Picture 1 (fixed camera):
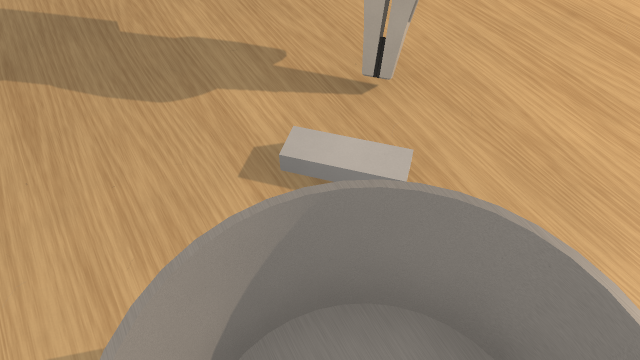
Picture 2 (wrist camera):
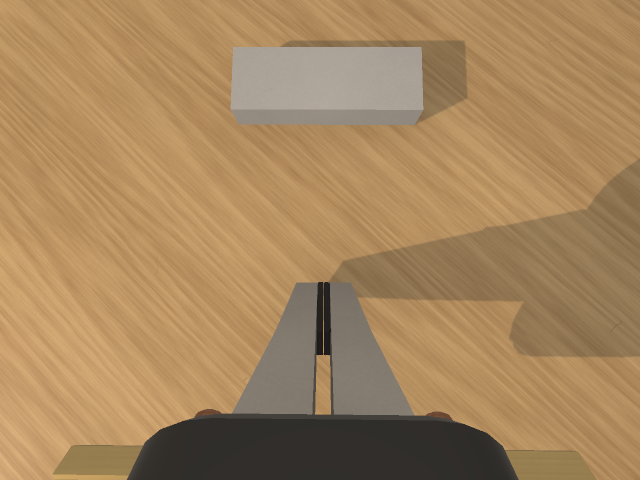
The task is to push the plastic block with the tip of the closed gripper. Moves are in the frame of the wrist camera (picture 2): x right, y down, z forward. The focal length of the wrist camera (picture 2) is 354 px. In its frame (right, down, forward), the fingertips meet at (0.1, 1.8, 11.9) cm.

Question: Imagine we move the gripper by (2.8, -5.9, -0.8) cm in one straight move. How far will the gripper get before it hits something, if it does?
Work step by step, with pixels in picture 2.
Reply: Path of the gripper's tip: (323, 293) to (414, 109)
Height above the table: 0.6 cm to 2.1 cm
Nothing is in the way.
Answer: All the way
